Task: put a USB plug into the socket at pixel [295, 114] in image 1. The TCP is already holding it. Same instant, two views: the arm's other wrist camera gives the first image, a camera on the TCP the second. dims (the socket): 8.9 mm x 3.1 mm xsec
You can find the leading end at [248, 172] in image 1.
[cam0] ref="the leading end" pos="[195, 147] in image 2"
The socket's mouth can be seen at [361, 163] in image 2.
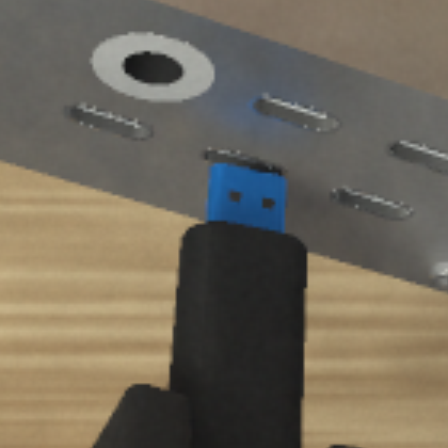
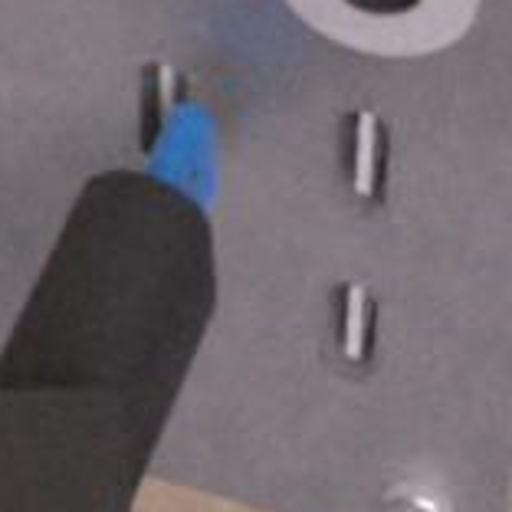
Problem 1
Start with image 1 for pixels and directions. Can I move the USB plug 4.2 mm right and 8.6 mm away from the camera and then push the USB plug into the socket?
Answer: Not yet. That move goes the wrong way. Tilt the USB plug's tail end 2° left and 5° toward the camera, pivoting on its leading end. Move the USB plug 4.2 mm right and 8.6 mm toward the camera. Then guide it straight in.
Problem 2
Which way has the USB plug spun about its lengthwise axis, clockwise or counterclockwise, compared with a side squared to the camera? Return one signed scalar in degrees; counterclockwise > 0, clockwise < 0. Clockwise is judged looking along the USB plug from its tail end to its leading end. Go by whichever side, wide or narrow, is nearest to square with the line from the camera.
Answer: -21
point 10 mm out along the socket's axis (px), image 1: [288, 208]
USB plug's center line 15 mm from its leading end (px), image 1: [240, 320]
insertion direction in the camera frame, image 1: [0.10, -0.76, 0.64]
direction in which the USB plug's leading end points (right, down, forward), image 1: [0.06, -0.82, 0.57]
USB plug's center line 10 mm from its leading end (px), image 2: [133, 281]
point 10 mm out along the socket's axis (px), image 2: [320, 295]
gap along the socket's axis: 2.3 mm
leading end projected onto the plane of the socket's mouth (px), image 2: [206, 119]
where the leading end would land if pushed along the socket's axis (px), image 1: [250, 152]
